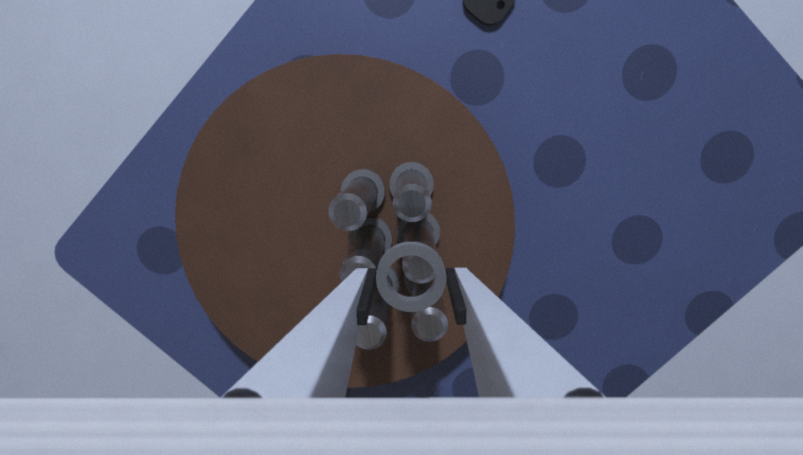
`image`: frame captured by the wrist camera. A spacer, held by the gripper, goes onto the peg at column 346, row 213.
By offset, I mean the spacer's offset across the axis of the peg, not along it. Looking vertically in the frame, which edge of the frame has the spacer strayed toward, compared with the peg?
The bottom edge
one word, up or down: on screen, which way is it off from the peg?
down
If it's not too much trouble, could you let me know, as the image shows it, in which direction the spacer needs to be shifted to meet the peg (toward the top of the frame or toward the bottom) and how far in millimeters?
Toward the top of the frame, 13.8 mm
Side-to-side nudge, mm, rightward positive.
-22.6 mm
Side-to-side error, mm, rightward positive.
22.6 mm
